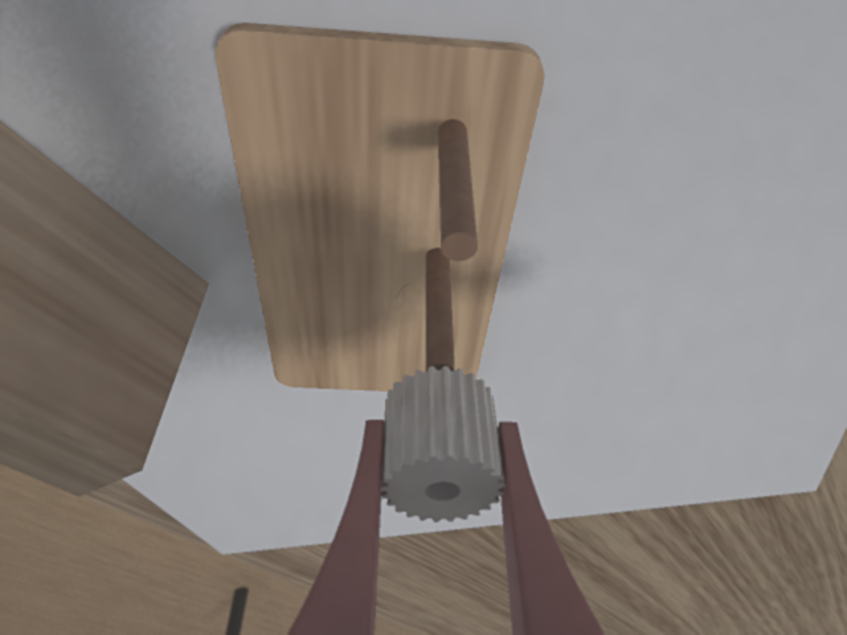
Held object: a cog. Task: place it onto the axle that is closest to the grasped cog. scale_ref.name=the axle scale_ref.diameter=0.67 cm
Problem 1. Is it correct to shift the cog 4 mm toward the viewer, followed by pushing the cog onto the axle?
Not yet. Swing the cog's tail end 4.5° away from the viewer, pivoting on its leading end. Then make that move, and push it straight on.
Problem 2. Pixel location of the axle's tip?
(440, 373)
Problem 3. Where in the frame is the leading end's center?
(439, 402)
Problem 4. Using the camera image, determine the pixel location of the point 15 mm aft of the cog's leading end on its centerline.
(441, 459)
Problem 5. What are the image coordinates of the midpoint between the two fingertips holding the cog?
(441, 427)
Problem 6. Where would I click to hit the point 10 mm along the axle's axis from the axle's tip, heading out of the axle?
(441, 410)
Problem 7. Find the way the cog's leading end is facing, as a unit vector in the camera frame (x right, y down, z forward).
[-0.01, -0.68, 0.74]
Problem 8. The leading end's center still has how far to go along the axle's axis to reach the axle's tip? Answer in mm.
6 mm
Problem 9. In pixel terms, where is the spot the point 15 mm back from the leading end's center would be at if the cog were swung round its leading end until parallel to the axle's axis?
(440, 463)
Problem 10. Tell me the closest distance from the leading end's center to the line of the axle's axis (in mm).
4 mm
